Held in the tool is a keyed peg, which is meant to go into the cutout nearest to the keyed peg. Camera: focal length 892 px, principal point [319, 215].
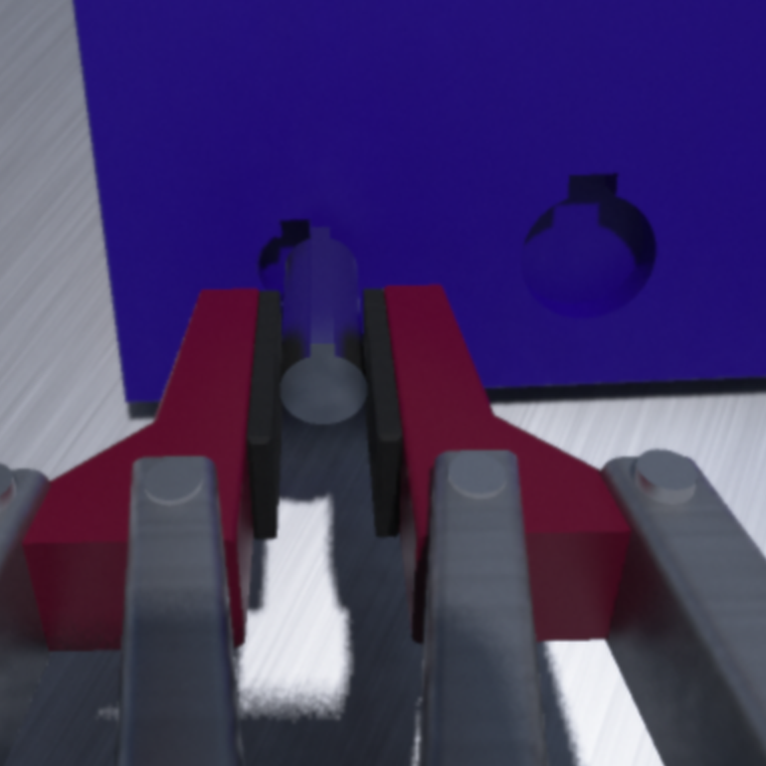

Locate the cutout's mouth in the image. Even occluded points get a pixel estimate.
[297, 269]
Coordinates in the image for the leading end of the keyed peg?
[320, 268]
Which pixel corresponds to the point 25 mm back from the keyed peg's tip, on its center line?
[323, 390]
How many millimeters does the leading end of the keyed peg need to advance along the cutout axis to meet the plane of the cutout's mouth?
2.9 mm
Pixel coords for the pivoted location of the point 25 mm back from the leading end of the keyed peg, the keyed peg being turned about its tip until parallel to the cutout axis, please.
[322, 358]
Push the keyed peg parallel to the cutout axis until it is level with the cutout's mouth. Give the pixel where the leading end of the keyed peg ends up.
[320, 260]
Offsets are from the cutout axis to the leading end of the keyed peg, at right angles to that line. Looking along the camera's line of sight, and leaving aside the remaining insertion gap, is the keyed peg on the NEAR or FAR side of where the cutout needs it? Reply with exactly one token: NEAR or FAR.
NEAR
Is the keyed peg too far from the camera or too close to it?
Too close to the camera, by 1.4 mm.
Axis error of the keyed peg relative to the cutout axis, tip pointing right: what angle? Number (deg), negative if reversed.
0
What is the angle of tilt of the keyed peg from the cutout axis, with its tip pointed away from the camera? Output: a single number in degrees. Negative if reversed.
-9
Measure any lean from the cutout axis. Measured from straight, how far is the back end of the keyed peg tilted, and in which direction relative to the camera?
9°, away from the camera
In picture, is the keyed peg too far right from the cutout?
Yes
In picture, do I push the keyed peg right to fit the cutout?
No
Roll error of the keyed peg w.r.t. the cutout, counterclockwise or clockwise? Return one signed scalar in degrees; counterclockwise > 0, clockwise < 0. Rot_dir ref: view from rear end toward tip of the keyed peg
-1
